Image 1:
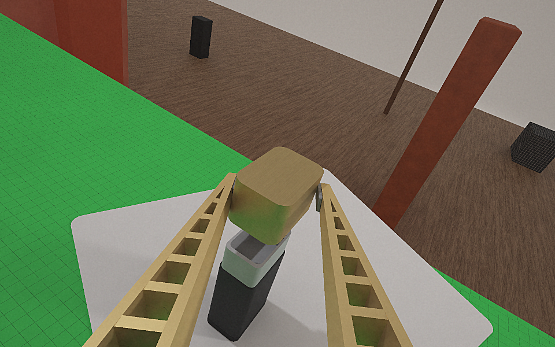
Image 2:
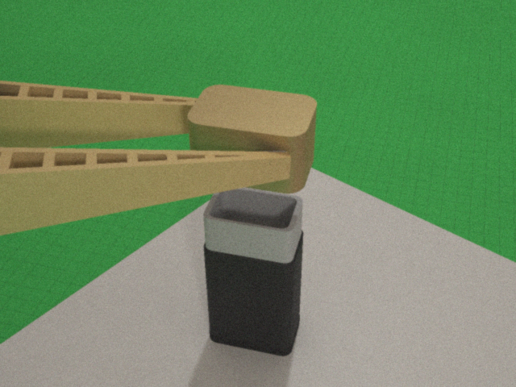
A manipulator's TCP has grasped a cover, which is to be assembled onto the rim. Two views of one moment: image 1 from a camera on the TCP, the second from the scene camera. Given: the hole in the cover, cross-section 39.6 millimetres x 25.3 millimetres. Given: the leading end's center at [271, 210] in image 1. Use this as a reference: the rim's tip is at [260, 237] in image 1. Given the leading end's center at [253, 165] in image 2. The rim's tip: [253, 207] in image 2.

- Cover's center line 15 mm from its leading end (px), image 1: [278, 188]
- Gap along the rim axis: 21.8 mm
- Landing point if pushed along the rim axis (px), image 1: [262, 238]
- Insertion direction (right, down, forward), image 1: [-0.23, 0.79, 0.57]
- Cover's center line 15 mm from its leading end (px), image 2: [253, 132]
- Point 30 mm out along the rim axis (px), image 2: [252, 146]
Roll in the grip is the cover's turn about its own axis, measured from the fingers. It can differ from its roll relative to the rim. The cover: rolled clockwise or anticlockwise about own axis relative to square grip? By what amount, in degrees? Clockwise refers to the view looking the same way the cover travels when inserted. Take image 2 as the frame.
27° clockwise
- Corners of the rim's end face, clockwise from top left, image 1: [223, 245], [261, 211], [293, 230], [259, 270]
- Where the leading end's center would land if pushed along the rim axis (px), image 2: [254, 208]
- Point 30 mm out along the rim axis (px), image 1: [273, 198]
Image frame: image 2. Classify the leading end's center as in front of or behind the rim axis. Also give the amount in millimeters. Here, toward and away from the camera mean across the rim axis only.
0.9 mm in front
